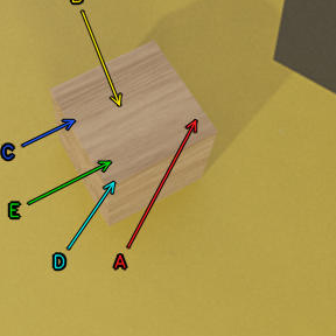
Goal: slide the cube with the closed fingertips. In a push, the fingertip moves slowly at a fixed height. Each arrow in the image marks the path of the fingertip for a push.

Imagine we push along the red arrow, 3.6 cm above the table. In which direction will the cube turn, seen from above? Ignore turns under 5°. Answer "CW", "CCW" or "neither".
CCW
